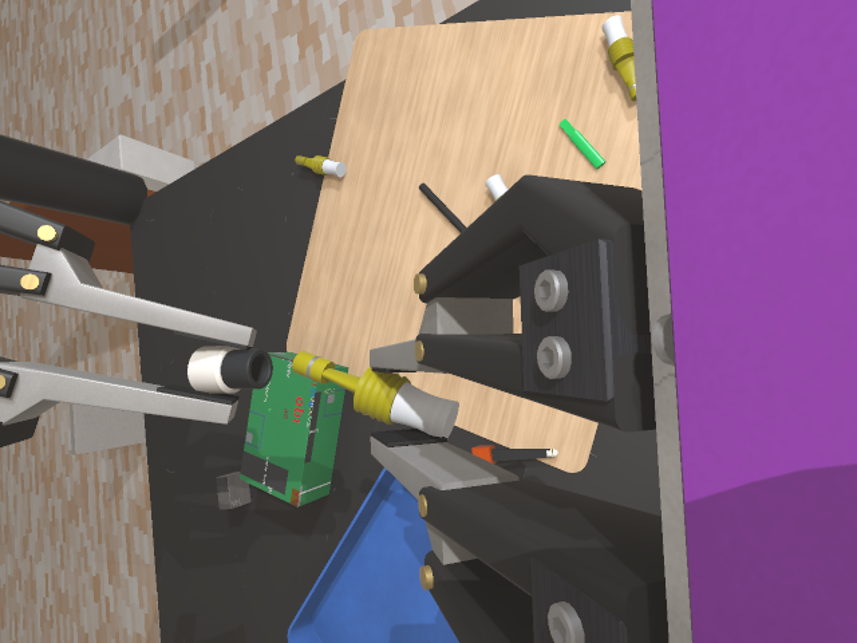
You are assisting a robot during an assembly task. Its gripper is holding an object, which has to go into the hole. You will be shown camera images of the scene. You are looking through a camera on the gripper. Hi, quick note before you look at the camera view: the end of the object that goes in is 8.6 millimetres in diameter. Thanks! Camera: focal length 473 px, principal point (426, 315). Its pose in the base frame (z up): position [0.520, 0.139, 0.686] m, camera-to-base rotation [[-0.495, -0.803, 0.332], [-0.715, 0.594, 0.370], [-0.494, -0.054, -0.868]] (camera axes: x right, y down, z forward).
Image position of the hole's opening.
(261, 368)
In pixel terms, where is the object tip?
(299, 361)
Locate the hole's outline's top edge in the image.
(261, 355)
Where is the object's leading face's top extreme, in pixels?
(302, 351)
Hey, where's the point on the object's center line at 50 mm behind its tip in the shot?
(421, 410)
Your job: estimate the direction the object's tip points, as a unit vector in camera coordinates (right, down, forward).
[-0.90, -0.29, 0.32]
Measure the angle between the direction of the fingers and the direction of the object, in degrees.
54°
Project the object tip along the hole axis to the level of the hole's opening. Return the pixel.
(293, 361)
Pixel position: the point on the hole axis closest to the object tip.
(267, 368)
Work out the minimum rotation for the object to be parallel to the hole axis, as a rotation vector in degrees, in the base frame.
[-2, -3, 19]
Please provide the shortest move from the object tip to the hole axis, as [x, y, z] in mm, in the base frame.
[-3.3, -1.8, 17.8]
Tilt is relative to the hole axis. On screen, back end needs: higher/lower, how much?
Higher, 20°
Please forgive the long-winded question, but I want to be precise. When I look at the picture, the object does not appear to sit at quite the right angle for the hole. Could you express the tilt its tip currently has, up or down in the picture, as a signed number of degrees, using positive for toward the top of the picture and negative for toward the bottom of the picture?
+20°
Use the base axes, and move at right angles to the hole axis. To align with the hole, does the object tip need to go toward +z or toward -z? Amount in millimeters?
+z, 17.8 mm
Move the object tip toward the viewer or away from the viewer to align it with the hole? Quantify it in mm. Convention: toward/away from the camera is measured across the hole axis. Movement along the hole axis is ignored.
toward, 18.0 mm
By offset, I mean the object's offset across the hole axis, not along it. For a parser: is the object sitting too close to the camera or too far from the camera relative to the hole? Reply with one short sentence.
It is too far from the camera.
